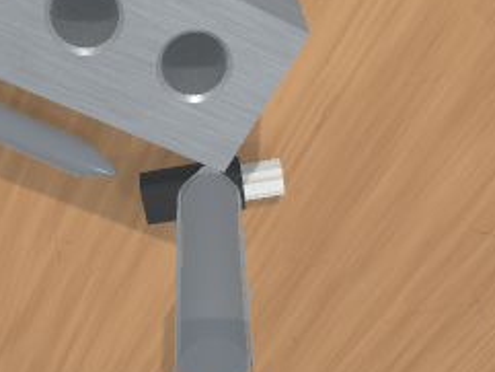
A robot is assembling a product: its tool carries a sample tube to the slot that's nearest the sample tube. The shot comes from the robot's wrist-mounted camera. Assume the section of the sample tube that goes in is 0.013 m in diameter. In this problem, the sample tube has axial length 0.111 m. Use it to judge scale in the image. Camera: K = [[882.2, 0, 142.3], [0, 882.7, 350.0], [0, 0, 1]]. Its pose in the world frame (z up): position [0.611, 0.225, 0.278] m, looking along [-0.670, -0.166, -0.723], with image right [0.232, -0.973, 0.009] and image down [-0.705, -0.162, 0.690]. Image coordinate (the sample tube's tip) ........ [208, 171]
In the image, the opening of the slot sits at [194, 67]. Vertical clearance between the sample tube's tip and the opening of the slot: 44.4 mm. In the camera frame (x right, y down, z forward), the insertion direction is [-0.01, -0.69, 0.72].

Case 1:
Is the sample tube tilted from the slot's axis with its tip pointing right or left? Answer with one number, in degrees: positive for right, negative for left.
2
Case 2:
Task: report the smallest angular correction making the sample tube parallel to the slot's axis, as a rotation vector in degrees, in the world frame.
[3, -1, 0]
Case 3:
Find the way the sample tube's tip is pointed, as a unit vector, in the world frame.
[-0.02, -0.05, -1.00]
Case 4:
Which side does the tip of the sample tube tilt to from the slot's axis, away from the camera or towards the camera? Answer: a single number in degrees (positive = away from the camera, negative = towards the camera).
2
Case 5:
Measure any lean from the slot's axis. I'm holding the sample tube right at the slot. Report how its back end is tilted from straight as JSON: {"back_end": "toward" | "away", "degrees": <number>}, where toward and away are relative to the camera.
{"back_end": "toward", "degrees": 2}
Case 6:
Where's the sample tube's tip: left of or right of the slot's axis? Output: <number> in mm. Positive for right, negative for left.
0.5
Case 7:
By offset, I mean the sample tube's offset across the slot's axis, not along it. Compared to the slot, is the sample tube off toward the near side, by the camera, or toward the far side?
Toward the far side, 2.4 mm.
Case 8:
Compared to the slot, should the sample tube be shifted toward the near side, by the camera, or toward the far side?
Toward the near side, 2.4 mm.
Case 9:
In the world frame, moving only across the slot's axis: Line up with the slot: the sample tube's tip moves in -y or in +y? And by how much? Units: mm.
+y, 1.3 mm
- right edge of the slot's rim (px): [227, 62]
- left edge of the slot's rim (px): [161, 71]
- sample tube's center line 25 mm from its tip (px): [210, 237]
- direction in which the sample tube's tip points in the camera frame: [0.04, -0.67, 0.75]
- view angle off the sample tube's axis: 30°
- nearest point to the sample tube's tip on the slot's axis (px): [204, 162]
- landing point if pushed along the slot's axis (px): [197, 75]
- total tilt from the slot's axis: 3°
